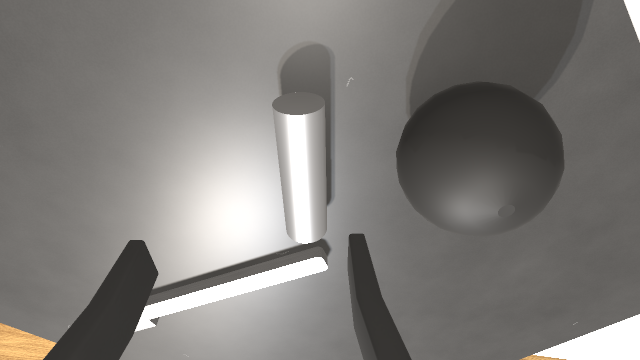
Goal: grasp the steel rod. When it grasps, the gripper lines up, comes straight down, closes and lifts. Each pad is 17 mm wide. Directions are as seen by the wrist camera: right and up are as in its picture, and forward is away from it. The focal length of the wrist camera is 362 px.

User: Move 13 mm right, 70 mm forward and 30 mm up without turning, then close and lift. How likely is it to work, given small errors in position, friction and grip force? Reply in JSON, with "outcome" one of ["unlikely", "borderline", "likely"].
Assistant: {"outcome": "likely"}
